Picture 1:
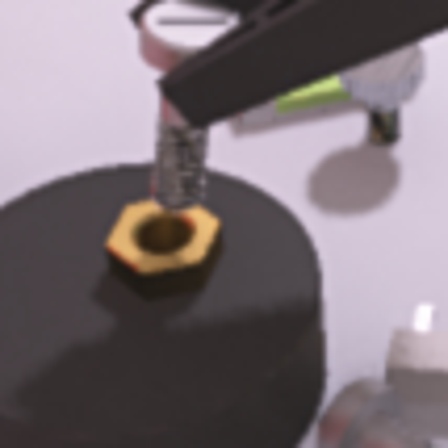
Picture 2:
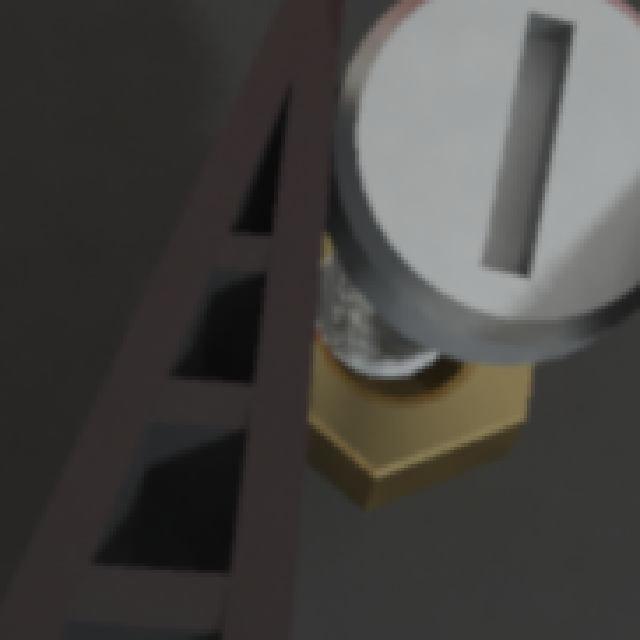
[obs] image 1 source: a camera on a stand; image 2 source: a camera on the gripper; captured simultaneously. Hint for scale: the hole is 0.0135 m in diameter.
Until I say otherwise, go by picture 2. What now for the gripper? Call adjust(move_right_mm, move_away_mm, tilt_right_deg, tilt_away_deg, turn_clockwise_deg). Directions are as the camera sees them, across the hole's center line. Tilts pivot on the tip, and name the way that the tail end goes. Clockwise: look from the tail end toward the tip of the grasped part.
adjust(1.8, 4.1, -7, 9, 0)
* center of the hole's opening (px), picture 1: (163, 232)
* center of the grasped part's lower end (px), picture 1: (177, 198)
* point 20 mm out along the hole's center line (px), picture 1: (155, 171)
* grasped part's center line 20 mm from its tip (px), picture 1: (183, 129)
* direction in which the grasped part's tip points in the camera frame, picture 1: [-0.20, 0.85, 0.49]
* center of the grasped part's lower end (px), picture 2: (384, 302)
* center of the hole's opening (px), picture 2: (402, 316)
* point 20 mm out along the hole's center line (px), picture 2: (431, 222)
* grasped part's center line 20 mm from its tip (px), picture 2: (431, 249)
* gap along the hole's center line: 12.2 mm
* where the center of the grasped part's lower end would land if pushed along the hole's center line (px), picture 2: (369, 355)
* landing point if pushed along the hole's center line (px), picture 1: (181, 235)
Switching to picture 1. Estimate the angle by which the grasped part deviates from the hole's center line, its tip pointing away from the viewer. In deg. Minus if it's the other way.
-7
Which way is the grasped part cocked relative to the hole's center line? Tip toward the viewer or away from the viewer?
toward
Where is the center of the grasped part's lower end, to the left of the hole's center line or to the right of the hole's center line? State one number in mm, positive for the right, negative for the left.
4.1
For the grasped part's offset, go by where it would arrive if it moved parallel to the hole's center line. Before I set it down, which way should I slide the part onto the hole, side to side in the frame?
Left
